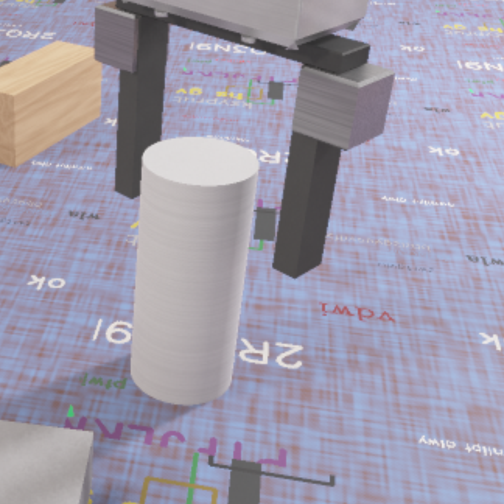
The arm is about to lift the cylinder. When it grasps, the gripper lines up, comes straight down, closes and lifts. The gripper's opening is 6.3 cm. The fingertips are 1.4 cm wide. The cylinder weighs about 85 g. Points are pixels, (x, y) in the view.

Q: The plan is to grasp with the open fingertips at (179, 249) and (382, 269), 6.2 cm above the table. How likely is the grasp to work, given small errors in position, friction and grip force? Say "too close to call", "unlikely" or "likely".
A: unlikely
